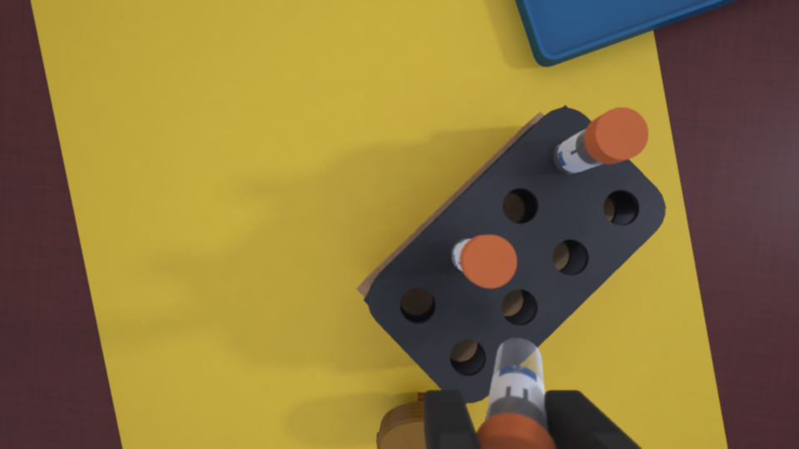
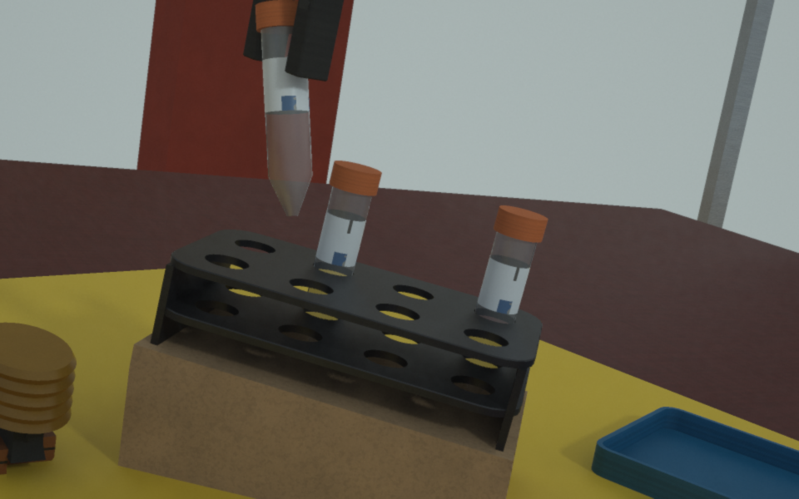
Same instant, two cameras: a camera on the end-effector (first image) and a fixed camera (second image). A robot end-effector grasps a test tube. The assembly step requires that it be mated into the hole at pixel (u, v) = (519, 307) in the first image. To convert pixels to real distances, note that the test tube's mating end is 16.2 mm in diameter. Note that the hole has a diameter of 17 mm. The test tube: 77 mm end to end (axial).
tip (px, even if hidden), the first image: [519, 343]
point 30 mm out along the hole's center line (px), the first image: [542, 321]
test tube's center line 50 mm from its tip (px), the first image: [516, 411]
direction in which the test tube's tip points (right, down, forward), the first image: [0.31, -0.10, 0.95]
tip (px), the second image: [292, 215]
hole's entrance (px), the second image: [311, 286]
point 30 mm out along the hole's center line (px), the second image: [329, 209]
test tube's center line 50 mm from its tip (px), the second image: [285, 79]
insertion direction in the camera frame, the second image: [-0.24, 0.95, 0.21]
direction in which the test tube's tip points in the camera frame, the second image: [0.04, 1.00, 0.04]
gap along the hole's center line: 24.3 mm
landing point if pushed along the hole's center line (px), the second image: [278, 278]
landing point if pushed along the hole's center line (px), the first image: [503, 329]
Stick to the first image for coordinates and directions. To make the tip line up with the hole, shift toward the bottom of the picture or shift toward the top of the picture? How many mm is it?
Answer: up, 10.3 mm
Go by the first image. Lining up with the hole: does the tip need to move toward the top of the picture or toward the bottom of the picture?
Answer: up
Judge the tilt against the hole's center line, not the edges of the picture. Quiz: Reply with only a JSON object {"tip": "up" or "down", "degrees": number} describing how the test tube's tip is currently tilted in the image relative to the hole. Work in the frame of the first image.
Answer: {"tip": "up", "degrees": 7}
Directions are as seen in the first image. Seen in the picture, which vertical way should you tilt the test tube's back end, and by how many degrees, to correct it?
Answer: Up, 7°
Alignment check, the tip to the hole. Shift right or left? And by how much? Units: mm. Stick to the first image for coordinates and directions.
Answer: right, 7.5 mm
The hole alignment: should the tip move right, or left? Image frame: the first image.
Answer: right
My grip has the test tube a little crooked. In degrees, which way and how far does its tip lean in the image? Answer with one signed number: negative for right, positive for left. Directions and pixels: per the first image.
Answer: -18°
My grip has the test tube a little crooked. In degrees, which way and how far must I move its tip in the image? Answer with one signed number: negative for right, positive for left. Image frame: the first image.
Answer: 18°
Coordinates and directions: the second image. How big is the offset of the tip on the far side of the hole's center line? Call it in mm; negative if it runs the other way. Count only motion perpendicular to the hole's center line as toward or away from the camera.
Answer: 0.6
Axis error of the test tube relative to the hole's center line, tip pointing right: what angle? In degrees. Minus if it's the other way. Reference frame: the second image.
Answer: 16
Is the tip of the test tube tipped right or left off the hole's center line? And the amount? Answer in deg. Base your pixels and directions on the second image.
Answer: right, 16°
